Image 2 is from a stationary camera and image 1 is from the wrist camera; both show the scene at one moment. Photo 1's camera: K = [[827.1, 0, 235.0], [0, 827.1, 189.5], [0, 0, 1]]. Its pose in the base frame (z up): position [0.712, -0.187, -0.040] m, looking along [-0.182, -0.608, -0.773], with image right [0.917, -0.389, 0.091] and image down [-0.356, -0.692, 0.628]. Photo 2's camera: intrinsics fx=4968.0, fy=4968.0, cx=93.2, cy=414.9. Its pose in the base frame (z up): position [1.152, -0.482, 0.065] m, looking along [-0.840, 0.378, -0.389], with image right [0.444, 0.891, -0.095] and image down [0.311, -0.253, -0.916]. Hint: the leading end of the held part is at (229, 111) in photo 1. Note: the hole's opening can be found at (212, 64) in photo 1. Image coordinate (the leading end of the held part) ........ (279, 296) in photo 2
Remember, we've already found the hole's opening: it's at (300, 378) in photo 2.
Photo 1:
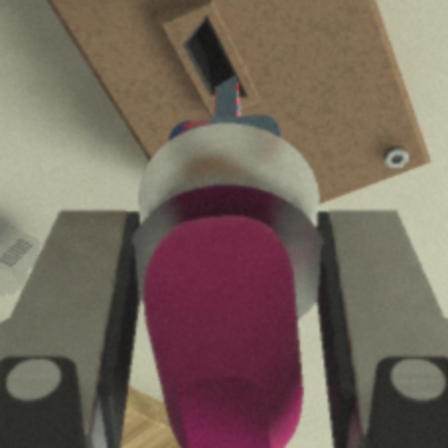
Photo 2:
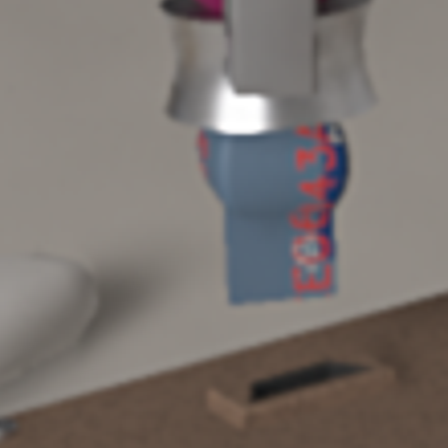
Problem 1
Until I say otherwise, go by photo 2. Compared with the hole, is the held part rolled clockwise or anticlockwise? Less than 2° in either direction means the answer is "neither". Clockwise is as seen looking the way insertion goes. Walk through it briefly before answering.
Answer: Across its tip, its midline runs from (229, 301) to (330, 292)
Matched to the hole, that would run from (234, 305) to (325, 288)
So it's rolled about 17° clockwise
Answer: Clockwise
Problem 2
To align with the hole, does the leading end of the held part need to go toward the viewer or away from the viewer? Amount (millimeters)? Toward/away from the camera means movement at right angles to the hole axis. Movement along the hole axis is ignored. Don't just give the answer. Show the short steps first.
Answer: Photo 2: tip at (279, 296), hole at (300, 378)
Photo 1: tip at (229, 111), hole at (212, 64)
Let g be the gap along the axis, d the offset away from photo 2's camera, and s the offset to the right in photo 2
s ≈ -1.5 mm
In photo 2 it looks 9.2 mm out along the axis: 0.92 g + 0.39 d = 9.2
In photo 1 it looks 1.6 mm across the axis (right is positive): -0.99 d + 0.16 s = 1.6
Solving: g = 10.8 mm, d = -1.9 mm
Answer: Away, 1.9 mm
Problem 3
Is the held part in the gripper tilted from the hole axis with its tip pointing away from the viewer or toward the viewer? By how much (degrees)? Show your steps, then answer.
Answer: If it were straight, the held part would be seen about 68° from end-on
It's seen about 74° from end-on
Its rear end leans 74 - 68 = 6° away from the viewer, so its tip points toward the viewer
Answer: Toward, 6°
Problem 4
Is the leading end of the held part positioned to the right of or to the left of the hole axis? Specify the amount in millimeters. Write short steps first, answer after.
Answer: Tip at (279, 296), hole at (300, 378)
Gap along the axis ≈ 10.8 mm
Pushed straight in, it lands at (287, 386)
Its miss has a component of 13.8 px to the left
Scale that way ≈ 8.93 px/mm
Offset = 13.8 / 8.93 = 1.5 mm
Answer: Left, 1.5 mm
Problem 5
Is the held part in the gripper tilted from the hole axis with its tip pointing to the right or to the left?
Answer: Left
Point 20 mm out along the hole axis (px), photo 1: (222, 140)
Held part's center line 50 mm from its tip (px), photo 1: (227, 383)
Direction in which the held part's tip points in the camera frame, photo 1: [0.00, -0.60, 0.80]
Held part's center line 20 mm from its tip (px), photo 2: (272, 122)
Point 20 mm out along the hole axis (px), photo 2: (286, 212)
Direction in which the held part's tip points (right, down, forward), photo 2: [0.05, 0.95, 0.30]
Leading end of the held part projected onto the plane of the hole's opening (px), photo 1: (223, 73)
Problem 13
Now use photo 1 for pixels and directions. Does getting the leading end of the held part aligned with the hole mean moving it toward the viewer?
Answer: Yes
